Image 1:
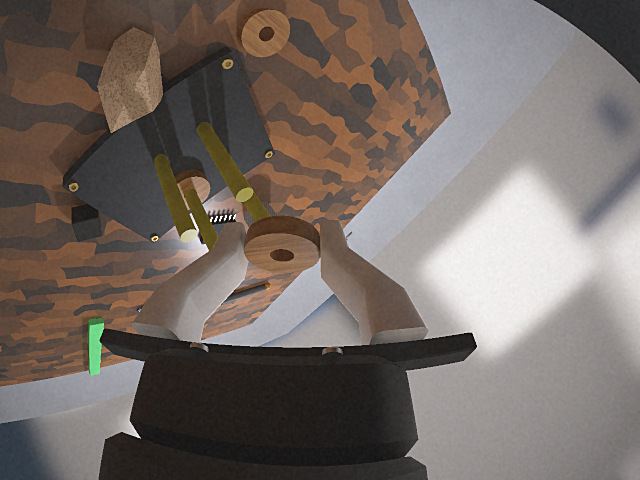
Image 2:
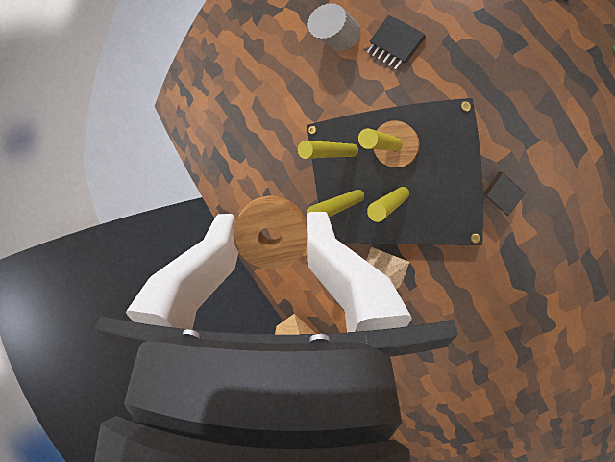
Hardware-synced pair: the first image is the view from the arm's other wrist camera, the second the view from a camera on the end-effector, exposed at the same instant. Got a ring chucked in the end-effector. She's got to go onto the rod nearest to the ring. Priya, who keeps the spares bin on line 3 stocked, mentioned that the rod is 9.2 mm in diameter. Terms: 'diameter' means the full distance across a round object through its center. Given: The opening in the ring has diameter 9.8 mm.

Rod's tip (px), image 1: [244, 195]
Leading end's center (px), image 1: [283, 238]
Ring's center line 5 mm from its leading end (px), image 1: [282, 248]
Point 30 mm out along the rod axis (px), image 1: [275, 242]
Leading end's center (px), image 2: [272, 229]
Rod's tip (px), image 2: [314, 214]
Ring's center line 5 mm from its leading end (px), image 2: [270, 234]
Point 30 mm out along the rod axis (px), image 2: [278, 229]
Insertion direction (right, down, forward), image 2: [0.53, -0.27, 0.80]
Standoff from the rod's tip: 30.2 mm
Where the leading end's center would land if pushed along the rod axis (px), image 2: [308, 214]
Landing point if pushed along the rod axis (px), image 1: [250, 190]
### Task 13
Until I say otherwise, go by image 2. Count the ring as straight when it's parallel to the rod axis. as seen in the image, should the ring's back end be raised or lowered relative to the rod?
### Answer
it should be raised.
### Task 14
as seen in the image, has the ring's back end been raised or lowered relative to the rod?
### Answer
it's been lowered.
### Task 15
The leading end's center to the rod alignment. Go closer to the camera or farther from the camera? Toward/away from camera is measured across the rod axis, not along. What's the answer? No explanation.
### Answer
Closer
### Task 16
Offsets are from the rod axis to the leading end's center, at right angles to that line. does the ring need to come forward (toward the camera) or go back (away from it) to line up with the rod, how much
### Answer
forward, 3.4 mm
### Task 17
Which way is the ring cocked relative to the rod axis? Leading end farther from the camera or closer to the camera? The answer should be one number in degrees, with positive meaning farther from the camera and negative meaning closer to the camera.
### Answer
27
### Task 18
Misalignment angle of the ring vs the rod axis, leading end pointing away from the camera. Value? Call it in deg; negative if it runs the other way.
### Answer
27
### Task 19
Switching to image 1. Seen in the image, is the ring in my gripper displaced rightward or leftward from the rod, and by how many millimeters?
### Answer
Rightward, 3.6 mm
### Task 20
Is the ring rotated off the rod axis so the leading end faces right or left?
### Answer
Right
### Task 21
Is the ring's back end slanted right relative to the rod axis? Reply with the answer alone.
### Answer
No
